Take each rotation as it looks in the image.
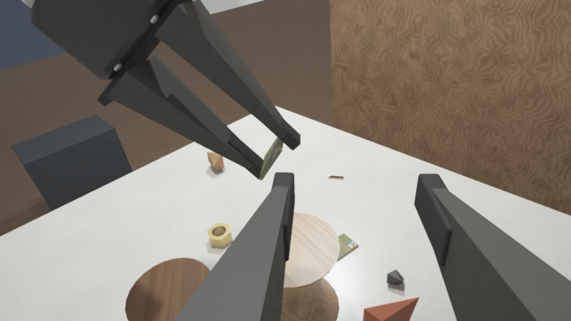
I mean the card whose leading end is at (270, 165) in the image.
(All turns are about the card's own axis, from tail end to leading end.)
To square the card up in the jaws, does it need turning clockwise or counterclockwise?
clockwise
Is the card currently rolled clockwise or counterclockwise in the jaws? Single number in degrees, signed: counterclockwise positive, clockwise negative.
13
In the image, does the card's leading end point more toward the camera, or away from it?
toward
